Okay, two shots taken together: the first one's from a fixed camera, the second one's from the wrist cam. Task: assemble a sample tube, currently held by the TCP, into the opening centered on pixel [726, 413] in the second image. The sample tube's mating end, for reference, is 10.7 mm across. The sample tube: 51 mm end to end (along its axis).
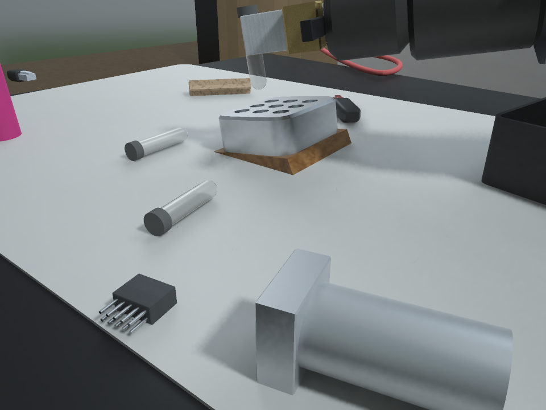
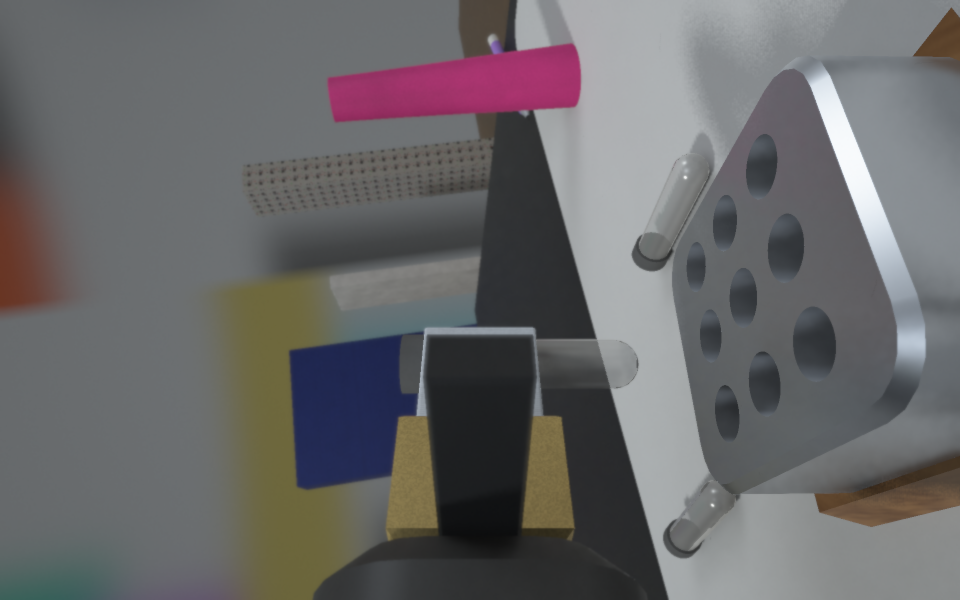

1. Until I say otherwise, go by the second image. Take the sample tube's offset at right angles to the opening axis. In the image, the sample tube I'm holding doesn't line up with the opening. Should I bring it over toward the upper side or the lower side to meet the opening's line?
lower
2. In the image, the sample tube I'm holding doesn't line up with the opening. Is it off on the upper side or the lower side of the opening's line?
upper
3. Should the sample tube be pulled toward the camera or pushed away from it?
pulled
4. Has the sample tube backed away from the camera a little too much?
Yes
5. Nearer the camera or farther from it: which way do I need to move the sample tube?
Nearer the camera.
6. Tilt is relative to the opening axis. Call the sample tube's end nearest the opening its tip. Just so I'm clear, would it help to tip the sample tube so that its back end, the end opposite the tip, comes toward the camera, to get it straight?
Yes
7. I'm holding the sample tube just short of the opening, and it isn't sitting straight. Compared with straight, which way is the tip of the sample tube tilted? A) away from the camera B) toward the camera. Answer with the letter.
B
